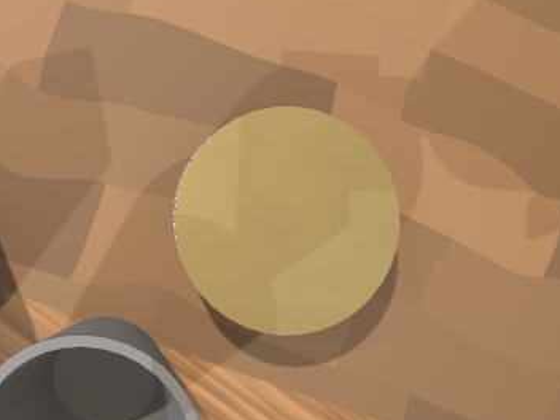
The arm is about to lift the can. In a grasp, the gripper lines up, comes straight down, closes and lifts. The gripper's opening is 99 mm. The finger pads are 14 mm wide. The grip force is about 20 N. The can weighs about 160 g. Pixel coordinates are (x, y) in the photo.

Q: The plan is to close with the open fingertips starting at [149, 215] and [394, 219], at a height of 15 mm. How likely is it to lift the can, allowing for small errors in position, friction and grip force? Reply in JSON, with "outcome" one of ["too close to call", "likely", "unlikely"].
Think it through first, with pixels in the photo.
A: Way in: clear.
The fingers overlap it by 20 mm from their tips.
Width at the pads: 84 mm
Once gripped, the pads press on it head-on.
Weight: about 160 g
Center of mass: [282, 219], 2 mm horizontally from the middle of where it's gripped
The pads can hold that.
Answer: {"outcome": "likely"}
